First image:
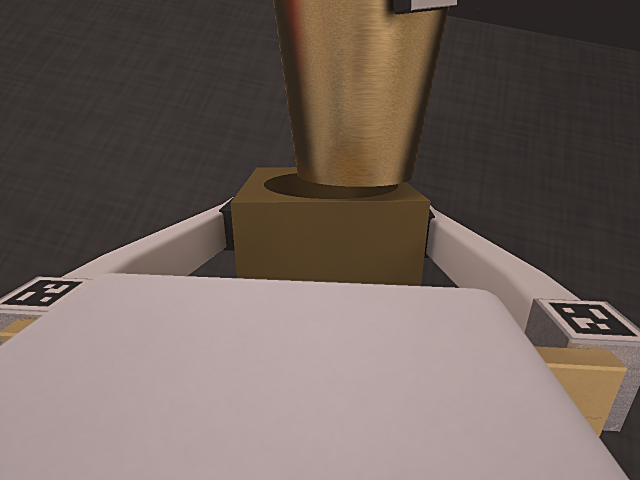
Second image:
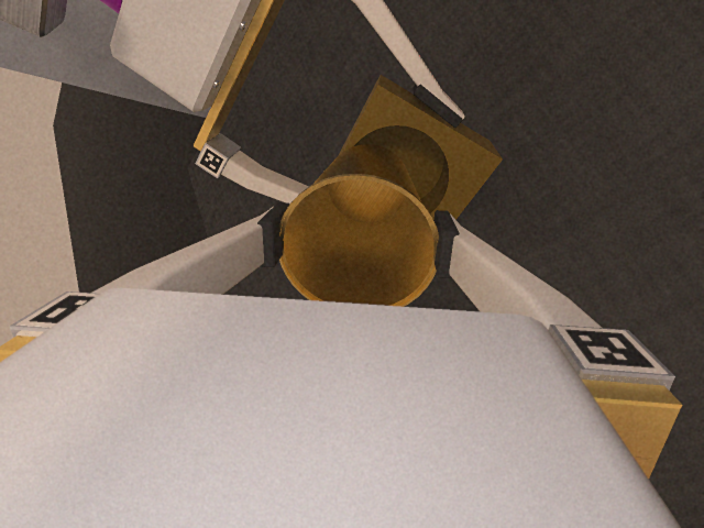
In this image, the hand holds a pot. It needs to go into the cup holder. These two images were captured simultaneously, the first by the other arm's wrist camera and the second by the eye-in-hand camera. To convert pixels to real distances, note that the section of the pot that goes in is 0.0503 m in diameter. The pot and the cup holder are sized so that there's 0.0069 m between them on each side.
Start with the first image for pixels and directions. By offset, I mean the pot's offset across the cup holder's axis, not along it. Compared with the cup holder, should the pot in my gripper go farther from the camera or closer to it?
It should go farther from the camera.

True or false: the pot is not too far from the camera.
True

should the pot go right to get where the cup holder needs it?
no

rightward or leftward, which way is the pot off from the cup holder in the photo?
rightward
